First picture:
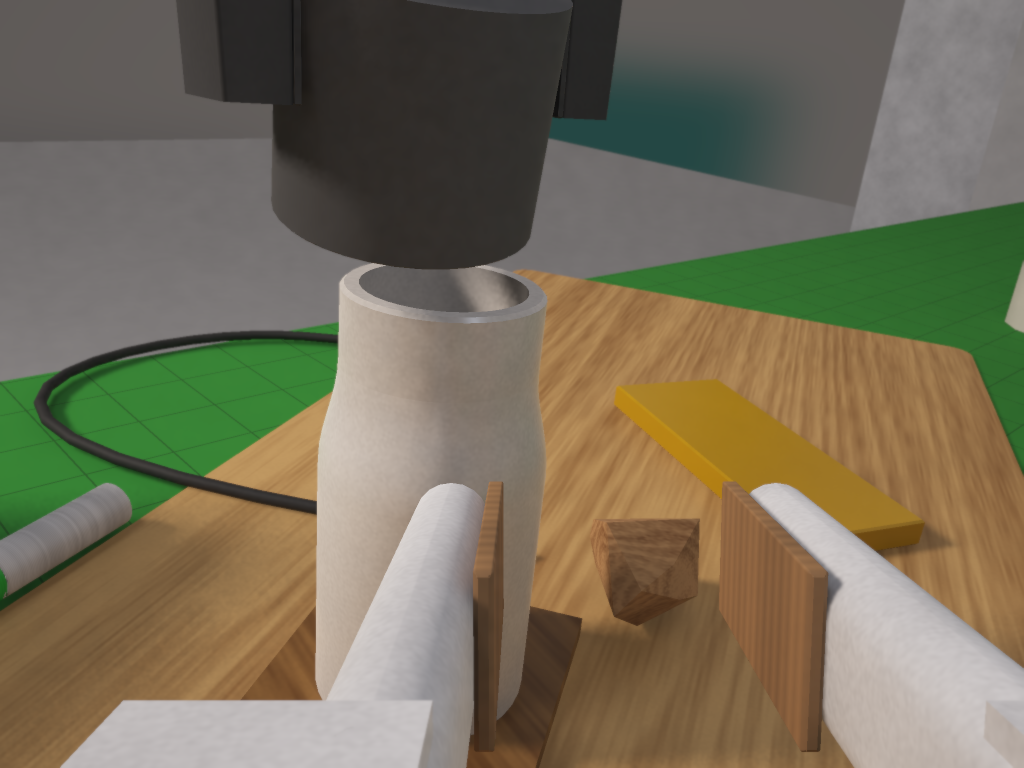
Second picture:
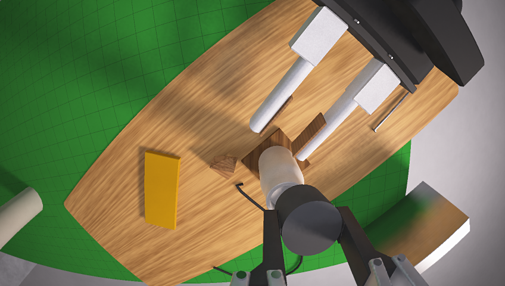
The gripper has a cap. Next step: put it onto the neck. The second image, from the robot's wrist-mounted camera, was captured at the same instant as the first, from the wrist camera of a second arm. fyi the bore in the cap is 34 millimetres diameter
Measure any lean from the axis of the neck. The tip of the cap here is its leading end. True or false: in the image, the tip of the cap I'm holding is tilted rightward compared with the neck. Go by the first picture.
False
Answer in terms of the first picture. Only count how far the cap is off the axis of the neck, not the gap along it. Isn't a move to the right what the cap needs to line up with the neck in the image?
Yes
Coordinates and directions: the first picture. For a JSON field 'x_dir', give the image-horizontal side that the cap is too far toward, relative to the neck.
left
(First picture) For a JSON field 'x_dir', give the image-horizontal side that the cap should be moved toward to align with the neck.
right
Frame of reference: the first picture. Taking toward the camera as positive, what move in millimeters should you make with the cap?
-3.8 mm
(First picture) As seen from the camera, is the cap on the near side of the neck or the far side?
near
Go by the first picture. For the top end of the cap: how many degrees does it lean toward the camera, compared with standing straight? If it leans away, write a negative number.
+10°
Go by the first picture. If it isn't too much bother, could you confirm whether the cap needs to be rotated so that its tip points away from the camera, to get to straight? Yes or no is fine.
No
